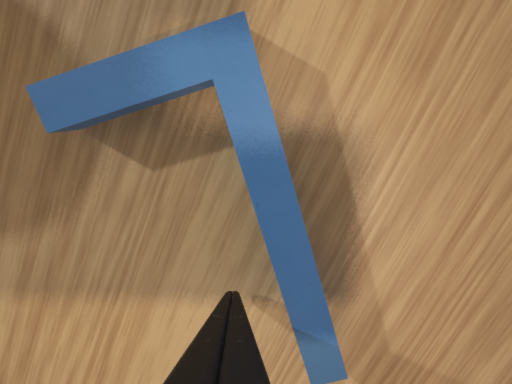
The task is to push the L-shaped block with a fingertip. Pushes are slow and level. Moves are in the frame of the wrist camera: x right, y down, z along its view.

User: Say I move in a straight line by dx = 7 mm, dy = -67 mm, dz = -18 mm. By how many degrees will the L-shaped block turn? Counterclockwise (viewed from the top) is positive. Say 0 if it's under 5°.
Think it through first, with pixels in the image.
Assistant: The push goes from [232, 294] to [247, 131].
In the image, it goes mostly up.
The center of mass is at [241, 184].
The push's line passes through the center of mass.
Pushing up, through the center of mass, slides it with almost no turn.
Answer: 0
